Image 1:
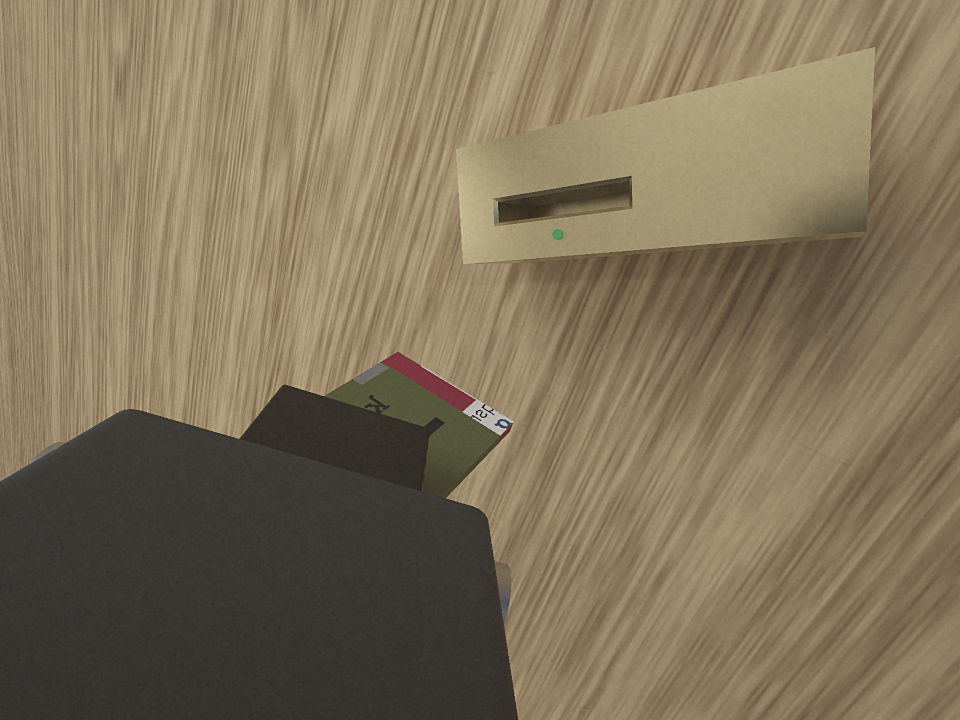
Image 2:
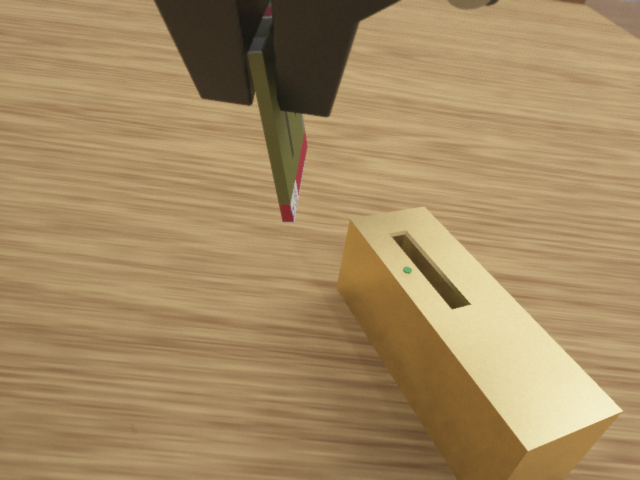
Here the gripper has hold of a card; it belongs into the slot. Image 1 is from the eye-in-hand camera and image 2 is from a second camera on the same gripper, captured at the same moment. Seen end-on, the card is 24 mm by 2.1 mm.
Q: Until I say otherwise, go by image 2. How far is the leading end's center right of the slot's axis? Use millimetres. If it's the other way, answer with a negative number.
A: -31.0
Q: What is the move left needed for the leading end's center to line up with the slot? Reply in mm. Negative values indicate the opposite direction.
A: -31.0
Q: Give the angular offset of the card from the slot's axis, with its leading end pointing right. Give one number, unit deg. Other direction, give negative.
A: 11
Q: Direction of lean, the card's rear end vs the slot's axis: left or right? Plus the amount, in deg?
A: left, 11 deg
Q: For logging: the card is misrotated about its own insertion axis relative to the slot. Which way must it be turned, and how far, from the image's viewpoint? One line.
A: counterclockwise 28 degrees
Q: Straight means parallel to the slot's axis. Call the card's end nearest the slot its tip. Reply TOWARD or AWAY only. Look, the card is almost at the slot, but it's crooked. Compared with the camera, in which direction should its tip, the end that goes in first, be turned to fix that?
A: TOWARD
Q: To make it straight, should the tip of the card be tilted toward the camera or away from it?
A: The tip should be tilted 9° toward the camera.
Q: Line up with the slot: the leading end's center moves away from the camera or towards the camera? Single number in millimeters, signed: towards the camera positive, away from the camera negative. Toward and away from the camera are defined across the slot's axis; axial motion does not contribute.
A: -9.2
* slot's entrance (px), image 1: (557, 203)
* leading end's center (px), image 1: (452, 389)
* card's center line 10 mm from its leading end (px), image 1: (416, 417)
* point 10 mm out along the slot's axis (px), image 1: (529, 198)
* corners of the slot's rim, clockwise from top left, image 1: (495, 201), (627, 180), (628, 205), (497, 222)
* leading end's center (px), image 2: (296, 182)
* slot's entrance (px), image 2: (427, 266)
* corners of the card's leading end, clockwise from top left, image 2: (297, 147), (307, 147), (294, 223), (282, 223)
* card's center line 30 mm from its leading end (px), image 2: (270, 30)
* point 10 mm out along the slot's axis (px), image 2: (438, 232)
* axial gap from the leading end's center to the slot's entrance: 20.5 mm
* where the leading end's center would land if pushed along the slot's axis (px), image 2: (287, 261)
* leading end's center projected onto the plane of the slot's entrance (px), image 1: (515, 368)
